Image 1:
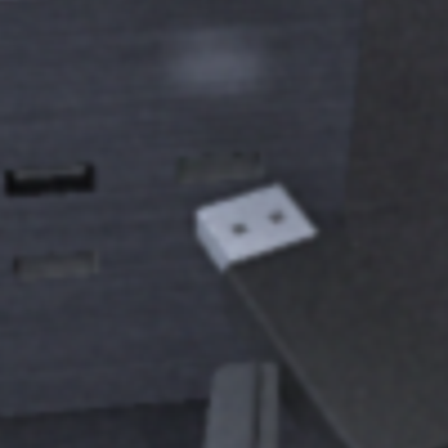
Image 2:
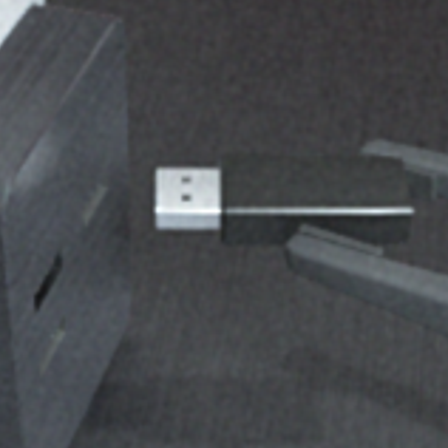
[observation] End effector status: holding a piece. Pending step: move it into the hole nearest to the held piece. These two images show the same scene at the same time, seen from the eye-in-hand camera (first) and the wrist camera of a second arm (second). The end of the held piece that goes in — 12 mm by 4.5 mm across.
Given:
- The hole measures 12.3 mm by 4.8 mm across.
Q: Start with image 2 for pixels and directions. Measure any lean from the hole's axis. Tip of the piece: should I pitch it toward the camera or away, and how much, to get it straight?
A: Away, 13°

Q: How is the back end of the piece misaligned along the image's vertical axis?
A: Tilted up

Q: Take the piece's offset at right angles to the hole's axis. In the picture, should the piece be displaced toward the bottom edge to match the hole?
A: Yes

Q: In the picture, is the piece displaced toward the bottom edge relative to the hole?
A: No

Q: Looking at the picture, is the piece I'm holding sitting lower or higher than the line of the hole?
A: higher

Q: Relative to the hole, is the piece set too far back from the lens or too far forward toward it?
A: Too far forward toward the lens, 1.8 mm.
